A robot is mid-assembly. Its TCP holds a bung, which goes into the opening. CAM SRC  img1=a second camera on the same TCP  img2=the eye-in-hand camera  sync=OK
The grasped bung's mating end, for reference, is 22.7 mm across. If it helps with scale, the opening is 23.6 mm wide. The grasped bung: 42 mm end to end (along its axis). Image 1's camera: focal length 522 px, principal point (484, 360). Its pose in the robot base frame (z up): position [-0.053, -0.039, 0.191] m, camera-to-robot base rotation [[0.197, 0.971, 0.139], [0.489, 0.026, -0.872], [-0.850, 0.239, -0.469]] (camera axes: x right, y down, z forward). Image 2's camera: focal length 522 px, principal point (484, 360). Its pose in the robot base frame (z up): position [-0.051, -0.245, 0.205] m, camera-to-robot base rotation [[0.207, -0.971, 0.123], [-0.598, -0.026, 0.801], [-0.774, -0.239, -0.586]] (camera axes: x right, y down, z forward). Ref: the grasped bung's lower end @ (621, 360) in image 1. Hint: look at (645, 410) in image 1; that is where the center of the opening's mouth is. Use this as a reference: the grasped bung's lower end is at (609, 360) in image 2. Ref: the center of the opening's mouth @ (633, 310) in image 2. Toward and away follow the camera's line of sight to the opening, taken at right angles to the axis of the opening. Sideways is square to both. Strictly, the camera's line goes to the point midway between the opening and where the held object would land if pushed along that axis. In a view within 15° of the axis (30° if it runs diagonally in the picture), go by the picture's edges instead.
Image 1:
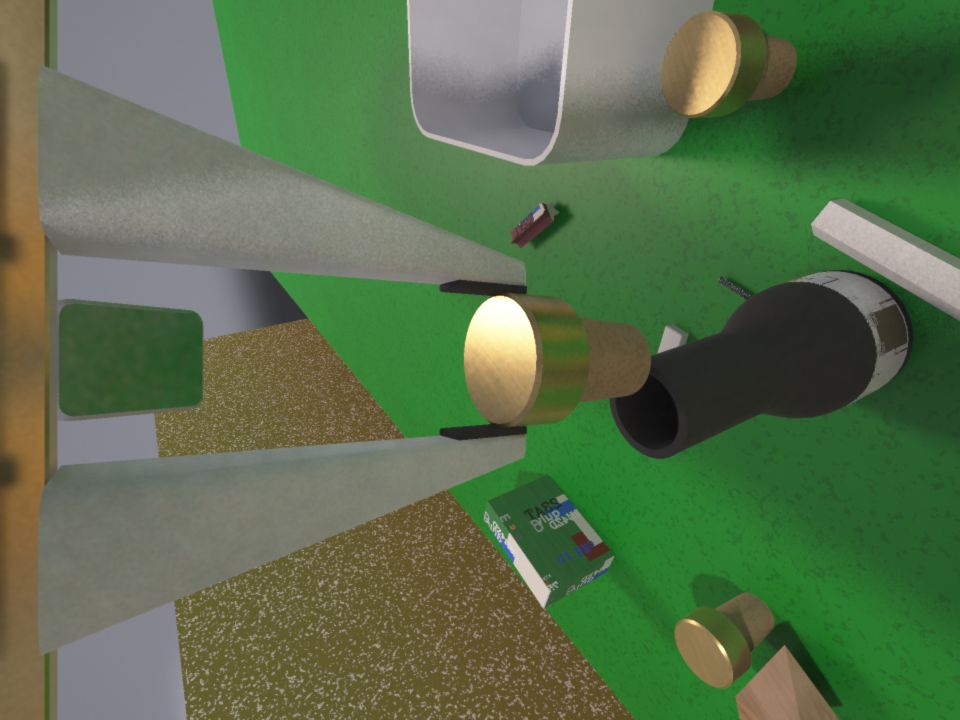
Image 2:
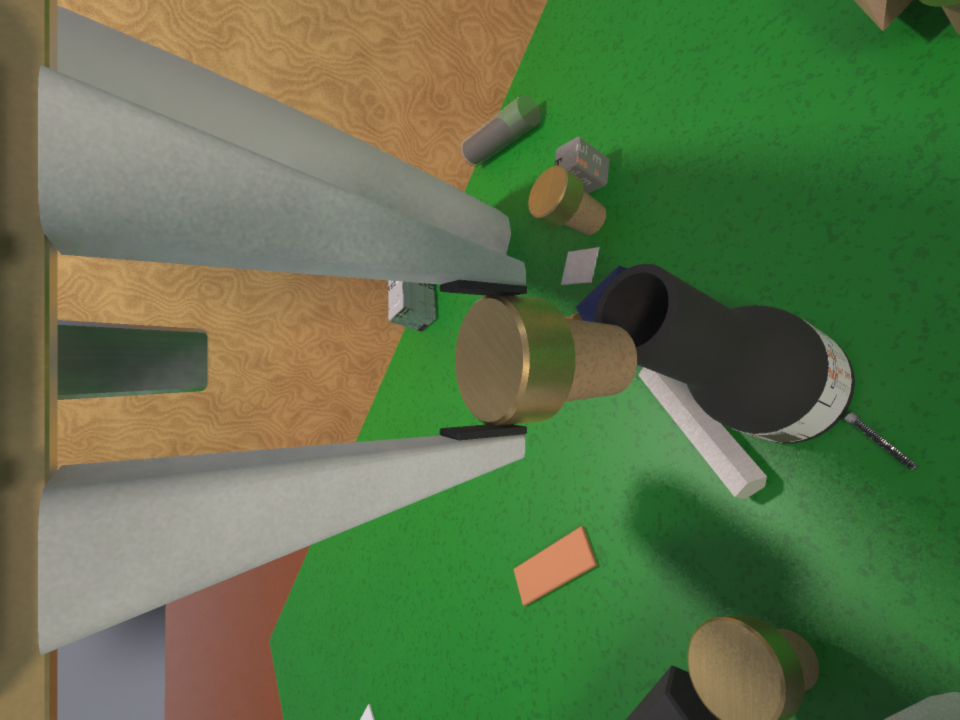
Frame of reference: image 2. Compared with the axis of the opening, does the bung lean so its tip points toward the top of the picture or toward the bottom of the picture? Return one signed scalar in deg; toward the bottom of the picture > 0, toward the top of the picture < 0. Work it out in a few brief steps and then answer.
Tip at (609, 360)
30 mm back along its center line: (526, 360)
If it were straight, that would be at (534, 331)
The difference has a component of 29.3 px toward the bottom of the picture
At about 3.93 px/mm, that's 29.3 / 3.93 = 7.5 mm
Its rear end leans asin(7.5 / 30) = 14° that way, so its tip points toward the top of the picture
Answer: -14
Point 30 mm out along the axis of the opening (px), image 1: (564, 443)
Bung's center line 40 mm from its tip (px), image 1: (504, 360)
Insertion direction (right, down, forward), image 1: [0.85, -0.24, 0.47]
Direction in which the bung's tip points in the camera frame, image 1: [0.84, 0.00, 0.54]
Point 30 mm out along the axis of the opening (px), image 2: (563, 276)
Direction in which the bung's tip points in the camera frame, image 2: [0.84, 0.00, 0.54]
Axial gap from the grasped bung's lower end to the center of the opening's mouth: 6.0 mm
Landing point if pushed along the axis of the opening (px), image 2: (622, 364)
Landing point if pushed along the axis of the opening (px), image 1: (636, 355)
